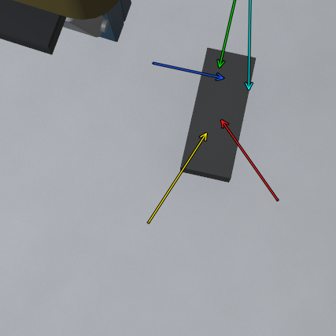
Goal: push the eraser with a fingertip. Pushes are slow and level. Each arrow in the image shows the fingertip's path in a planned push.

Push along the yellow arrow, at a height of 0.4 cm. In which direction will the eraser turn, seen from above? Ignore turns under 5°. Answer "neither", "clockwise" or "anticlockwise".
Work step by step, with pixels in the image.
The push goes from (148, 222) to (206, 133).
In the image, it goes mostly up.
The center of mass is at (218, 114).
The push's line passes through the center of mass.
Pushing up, through the center of mass, slides it with almost no turn.
Answer: neither
